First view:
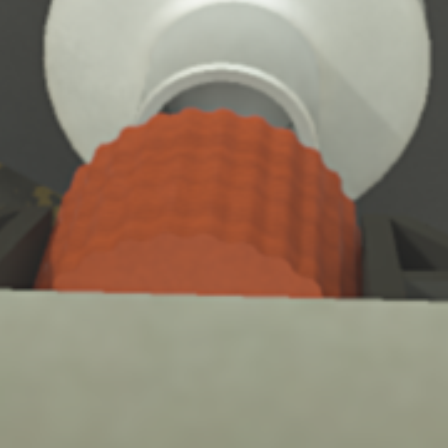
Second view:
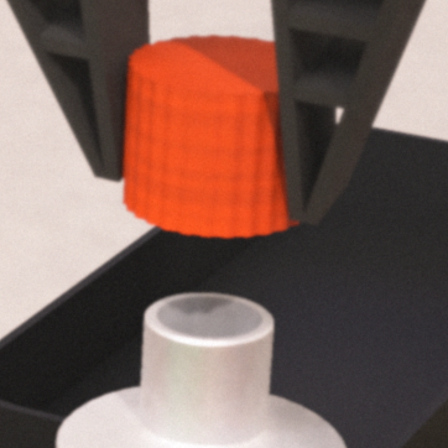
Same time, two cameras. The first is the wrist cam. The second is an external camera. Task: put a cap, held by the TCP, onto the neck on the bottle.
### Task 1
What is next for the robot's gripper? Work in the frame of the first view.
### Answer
It's lined up and straight, so guide it straight on.

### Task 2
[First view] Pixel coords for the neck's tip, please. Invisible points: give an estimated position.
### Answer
(223, 151)

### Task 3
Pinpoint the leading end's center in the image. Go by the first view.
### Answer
(209, 244)

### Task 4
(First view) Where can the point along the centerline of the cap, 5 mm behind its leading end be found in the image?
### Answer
(204, 277)

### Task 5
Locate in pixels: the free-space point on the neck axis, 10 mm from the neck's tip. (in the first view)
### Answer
(215, 206)

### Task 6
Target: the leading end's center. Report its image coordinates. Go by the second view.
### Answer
(216, 203)

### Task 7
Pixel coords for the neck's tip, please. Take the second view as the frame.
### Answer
(209, 316)

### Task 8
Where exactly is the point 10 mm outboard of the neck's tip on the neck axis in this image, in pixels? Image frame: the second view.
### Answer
(213, 247)

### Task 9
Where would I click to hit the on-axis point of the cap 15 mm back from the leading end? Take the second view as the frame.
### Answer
(222, 94)

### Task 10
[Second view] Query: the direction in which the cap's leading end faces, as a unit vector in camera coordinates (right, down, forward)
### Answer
[-0.01, 0.90, 0.43]

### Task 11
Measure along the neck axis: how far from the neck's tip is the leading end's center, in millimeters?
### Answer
16 mm

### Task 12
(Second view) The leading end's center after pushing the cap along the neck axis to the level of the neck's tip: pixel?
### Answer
(209, 317)

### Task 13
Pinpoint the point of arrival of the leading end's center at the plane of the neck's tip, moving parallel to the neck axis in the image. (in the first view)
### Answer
(223, 151)

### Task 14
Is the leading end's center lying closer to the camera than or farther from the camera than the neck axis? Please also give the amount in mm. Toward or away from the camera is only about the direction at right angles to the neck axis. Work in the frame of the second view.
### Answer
0 mm
